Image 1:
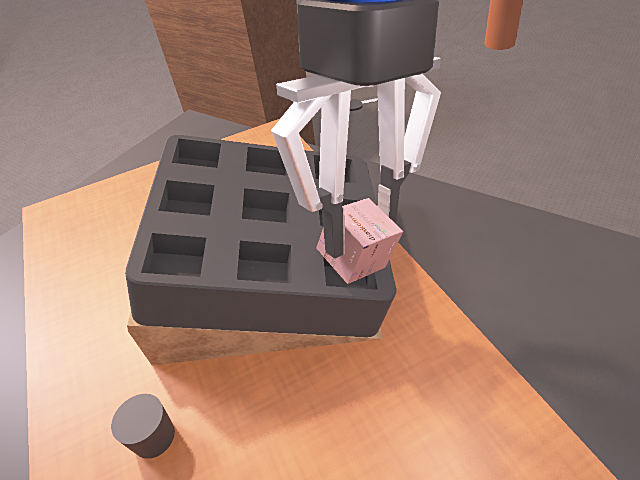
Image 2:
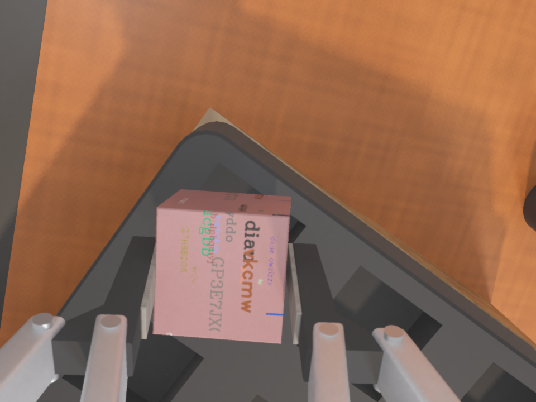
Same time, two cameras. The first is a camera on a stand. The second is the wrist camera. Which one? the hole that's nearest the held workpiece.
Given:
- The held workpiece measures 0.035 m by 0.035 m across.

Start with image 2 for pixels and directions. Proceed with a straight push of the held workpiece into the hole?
No. Tilt the held workpiece's rear end 3 degrees to the right, pivoting on its leading end. Roll it 33 degrees clockwise, as seen from its rear end. Move the held workpiece 0.0012 m to the left and 0.0007 m toward the top of the picture. Then slide it straight in.
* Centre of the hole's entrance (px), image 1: (349, 268)
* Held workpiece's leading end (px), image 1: (350, 258)
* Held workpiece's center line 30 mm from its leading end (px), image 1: (364, 226)
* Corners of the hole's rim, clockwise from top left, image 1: (322, 247), (370, 251), (377, 289), (326, 286)
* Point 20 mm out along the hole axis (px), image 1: (356, 248)
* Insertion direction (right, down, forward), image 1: [-0.19, 0.71, 0.68]
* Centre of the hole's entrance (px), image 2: (231, 236)
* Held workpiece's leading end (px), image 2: (233, 246)
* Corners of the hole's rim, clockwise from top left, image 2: (218, 162), (306, 226), (243, 308), (156, 247)
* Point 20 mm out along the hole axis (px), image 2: (227, 252)
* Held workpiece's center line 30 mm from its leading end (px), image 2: (221, 271)
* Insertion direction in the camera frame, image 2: [0.00, -0.20, 0.98]
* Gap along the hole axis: 0.0100 m
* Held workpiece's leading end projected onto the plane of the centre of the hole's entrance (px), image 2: (234, 238)
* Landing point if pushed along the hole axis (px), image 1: (347, 268)
